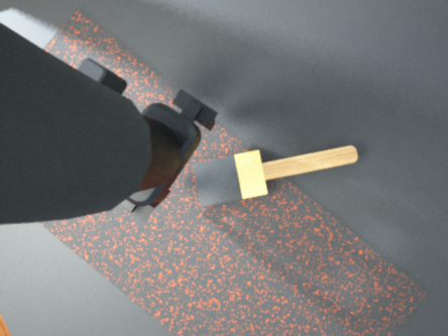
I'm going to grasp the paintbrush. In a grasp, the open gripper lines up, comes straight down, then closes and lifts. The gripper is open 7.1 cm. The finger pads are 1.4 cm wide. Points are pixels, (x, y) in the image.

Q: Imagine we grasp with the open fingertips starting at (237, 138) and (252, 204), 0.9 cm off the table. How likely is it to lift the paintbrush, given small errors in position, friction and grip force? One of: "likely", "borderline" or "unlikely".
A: likely
